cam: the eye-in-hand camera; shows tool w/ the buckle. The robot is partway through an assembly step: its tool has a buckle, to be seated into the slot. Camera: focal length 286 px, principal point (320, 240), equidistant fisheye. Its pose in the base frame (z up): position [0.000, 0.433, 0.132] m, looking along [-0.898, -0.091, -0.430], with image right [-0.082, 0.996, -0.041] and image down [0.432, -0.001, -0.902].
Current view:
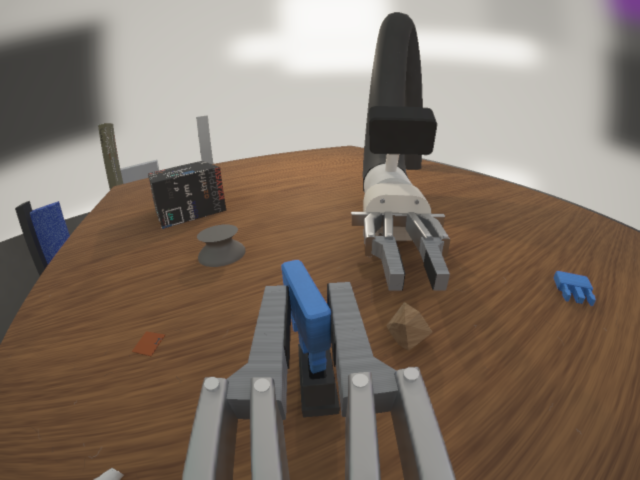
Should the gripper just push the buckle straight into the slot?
Not yet. Swing the buckle's rear end 3° away from the camera, pivoting on its leading end. Twist it 15° clockwise, as seen from its rear end. Move the buckle 3.2 mm right. Then guide it straight in.

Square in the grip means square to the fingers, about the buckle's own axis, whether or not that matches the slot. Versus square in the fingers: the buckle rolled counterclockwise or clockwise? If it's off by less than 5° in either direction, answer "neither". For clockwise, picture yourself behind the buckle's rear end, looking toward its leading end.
Counterclockwise

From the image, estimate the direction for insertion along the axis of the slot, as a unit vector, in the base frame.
[0.00, 0.00, -1.00]

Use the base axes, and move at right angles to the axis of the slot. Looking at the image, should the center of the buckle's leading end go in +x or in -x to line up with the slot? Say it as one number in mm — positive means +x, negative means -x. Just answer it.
-0.8

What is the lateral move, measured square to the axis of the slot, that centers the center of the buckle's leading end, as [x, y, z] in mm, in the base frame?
[-0.8, 3.1, 0.0]

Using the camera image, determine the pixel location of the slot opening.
(314, 350)

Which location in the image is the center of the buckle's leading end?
(308, 347)

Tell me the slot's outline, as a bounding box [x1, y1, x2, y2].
[305, 325, 326, 379]

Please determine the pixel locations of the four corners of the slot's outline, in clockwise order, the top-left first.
(305, 326), (319, 325), (326, 378), (309, 379)

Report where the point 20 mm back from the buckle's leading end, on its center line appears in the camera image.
(305, 318)

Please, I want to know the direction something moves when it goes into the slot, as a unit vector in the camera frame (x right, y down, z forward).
[0.04, 0.90, 0.43]

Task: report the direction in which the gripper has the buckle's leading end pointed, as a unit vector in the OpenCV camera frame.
[0.03, 0.88, 0.48]

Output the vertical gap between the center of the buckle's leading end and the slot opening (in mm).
2.9

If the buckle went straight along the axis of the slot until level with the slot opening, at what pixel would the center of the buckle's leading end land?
(308, 351)

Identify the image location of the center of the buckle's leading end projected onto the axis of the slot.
(314, 346)
